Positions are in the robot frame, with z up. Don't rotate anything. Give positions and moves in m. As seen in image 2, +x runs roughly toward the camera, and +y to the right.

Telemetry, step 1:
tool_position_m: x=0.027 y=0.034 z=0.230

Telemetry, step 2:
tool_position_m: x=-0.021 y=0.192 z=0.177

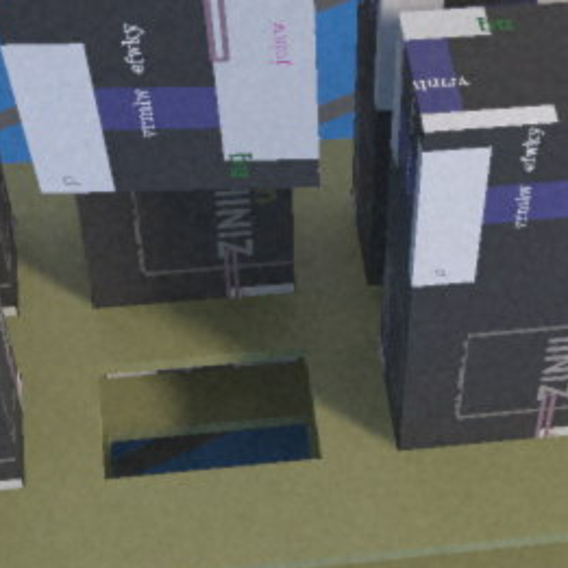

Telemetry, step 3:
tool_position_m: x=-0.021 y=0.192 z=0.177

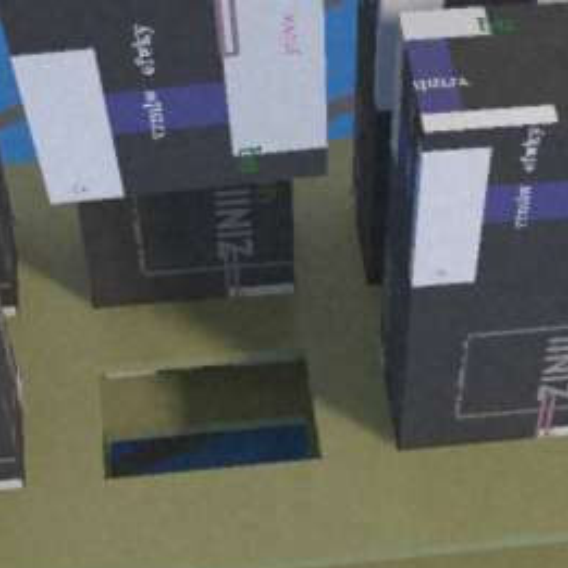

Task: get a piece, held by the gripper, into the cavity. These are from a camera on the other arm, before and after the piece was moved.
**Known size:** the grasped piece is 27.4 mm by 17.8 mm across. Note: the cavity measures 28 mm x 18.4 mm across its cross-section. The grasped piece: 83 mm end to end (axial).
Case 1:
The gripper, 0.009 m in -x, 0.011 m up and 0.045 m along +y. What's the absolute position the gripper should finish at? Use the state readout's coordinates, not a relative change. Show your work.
Now at x=-0.021 y=0.192 z=0.177
Move by x=-0.009 y=0.045 z=0.011
x: -0.021 - 0.009 = -0.030
y: 0.192 + 0.045 = 0.237
z: 0.177 + 0.011 = 0.188
So: x=-0.030 y=0.237 z=0.188
